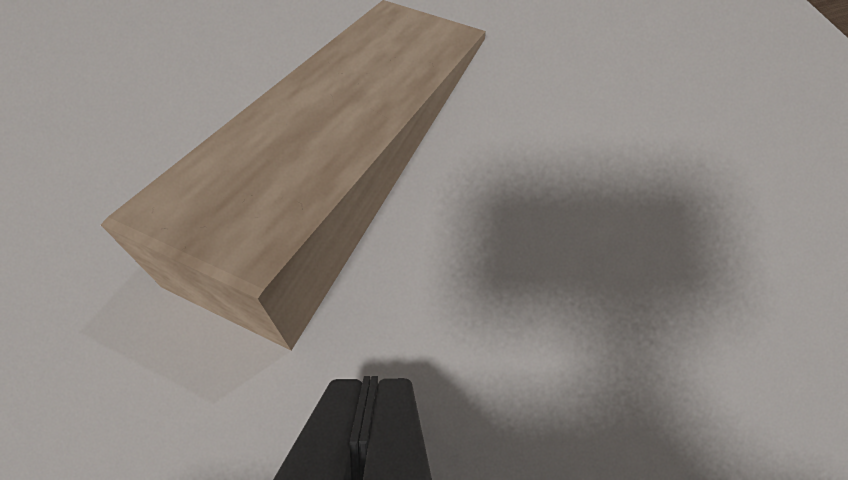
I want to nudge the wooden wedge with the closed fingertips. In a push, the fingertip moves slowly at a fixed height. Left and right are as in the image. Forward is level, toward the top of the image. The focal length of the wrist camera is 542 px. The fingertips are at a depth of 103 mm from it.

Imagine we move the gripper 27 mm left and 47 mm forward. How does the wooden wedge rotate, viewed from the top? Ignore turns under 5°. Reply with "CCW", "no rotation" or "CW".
CW

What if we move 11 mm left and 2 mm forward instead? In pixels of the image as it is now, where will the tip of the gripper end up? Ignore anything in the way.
(317, 400)

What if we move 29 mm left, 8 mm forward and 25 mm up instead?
(176, 320)

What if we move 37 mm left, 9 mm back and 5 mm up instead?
(153, 455)
